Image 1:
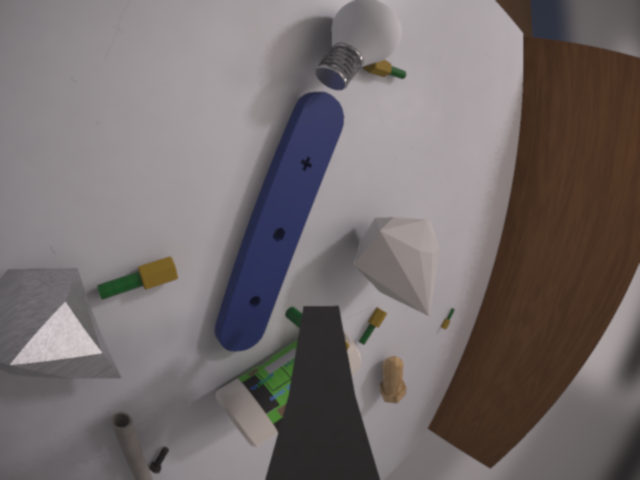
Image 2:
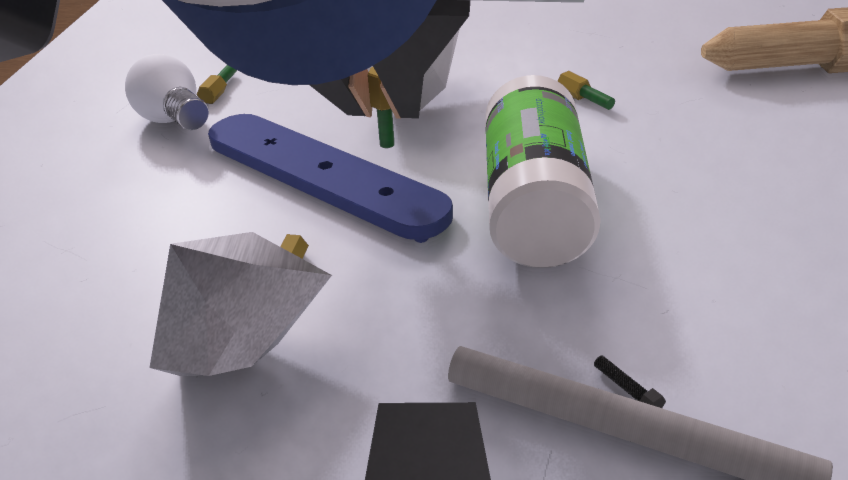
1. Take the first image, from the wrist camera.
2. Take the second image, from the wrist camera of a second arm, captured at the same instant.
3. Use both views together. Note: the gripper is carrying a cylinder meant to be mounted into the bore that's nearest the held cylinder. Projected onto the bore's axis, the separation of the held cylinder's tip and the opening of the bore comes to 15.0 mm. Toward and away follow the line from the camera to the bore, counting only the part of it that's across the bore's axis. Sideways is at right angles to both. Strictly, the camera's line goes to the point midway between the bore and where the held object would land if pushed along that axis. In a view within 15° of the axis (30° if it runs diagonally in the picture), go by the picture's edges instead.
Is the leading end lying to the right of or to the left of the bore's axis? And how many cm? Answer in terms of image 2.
Right, 0.18 cm
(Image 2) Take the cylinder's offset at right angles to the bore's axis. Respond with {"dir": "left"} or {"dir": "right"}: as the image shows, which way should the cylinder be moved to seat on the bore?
{"dir": "left"}
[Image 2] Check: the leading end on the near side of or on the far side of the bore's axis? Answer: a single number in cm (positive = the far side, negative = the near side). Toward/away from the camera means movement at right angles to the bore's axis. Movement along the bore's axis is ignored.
0.72
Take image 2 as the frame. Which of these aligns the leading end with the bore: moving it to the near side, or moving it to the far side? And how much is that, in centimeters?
Near side, 0.72 cm
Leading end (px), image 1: (290, 312)
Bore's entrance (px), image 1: (255, 301)
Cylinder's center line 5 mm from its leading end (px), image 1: (298, 318)
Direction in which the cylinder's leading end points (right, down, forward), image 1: [-0.66, -0.33, 0.68]
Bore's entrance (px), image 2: (386, 191)
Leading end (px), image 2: (387, 144)
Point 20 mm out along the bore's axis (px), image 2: (381, 143)
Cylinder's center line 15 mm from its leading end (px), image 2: (384, 106)
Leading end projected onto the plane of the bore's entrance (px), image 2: (390, 179)
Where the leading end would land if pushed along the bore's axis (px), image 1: (269, 295)
